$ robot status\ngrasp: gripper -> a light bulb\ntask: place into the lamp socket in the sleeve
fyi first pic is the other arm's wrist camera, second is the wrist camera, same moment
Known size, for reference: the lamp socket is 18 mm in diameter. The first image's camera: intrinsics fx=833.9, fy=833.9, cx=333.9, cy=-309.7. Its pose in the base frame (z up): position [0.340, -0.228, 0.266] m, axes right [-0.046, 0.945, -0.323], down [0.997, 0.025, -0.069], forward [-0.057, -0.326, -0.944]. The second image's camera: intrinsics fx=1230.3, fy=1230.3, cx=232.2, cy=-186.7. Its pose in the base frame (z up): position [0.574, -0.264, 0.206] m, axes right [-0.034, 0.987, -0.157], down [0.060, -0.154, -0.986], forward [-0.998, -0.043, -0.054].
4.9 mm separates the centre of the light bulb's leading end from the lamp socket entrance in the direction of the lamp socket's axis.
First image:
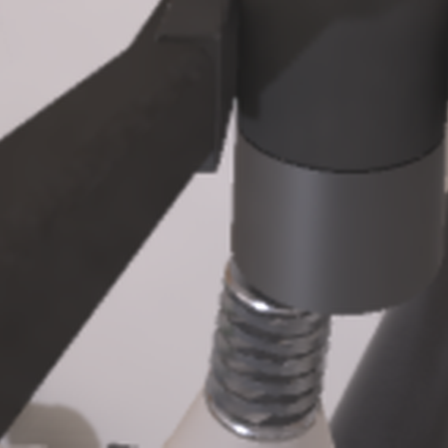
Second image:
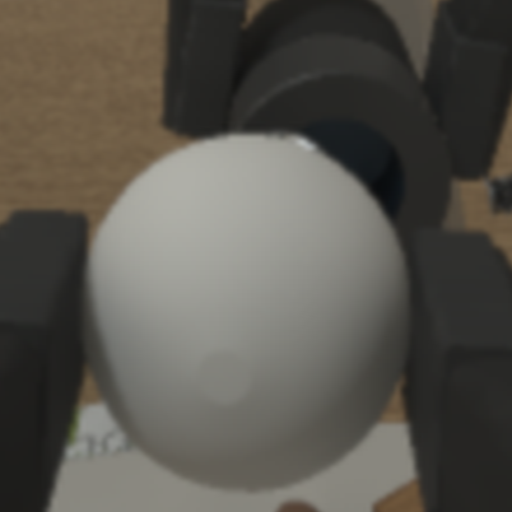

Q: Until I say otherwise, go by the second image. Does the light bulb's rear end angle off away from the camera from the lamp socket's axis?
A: No
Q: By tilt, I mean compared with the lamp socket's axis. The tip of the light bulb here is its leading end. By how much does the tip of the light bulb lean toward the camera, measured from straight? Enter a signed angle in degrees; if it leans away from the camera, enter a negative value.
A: -6°
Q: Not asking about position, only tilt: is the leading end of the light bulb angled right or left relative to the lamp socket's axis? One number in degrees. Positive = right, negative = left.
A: +5
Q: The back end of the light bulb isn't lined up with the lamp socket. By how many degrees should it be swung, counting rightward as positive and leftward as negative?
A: +5°
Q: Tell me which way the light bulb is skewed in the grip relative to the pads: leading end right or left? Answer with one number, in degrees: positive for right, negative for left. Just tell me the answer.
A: +6
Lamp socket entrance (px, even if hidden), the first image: (336, 242)
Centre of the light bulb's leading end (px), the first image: (281, 270)
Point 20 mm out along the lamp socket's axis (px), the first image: (331, 384)
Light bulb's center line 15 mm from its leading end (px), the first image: (265, 380)
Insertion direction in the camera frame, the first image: [0.04, -1.00, 0.03]
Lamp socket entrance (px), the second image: (337, 183)
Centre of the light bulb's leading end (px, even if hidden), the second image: (279, 194)
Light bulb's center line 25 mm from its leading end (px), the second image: (258, 262)
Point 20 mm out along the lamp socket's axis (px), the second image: (347, 249)
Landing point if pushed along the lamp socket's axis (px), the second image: (278, 179)
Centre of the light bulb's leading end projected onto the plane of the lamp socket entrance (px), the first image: (282, 236)
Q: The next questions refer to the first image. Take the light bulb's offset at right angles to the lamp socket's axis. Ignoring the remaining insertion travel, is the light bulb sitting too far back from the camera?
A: Yes.
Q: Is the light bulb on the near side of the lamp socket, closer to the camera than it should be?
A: No
